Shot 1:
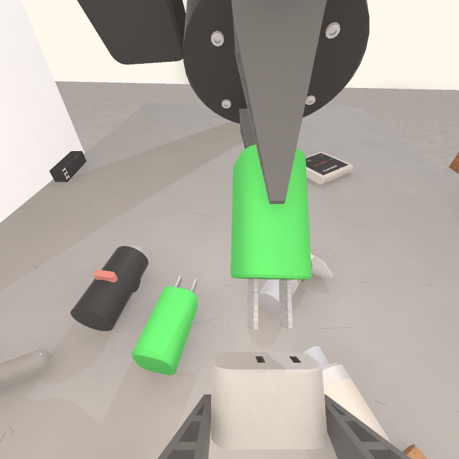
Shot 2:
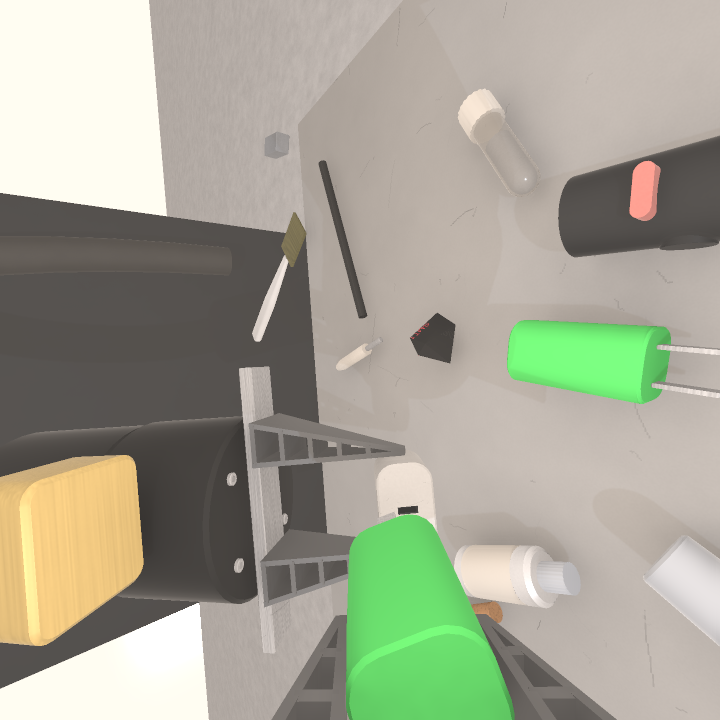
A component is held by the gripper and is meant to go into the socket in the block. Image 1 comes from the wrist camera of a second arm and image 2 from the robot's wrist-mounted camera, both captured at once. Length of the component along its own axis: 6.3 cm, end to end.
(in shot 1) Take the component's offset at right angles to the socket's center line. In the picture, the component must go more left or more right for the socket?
More right
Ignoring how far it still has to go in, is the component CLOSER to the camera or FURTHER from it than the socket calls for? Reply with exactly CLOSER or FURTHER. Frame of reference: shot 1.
CLOSER
